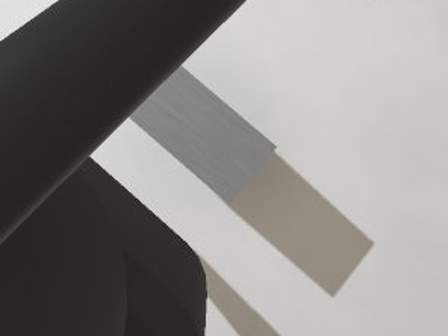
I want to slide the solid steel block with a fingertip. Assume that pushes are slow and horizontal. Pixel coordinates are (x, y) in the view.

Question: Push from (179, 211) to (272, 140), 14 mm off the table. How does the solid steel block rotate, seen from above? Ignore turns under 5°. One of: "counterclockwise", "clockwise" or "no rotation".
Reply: counterclockwise
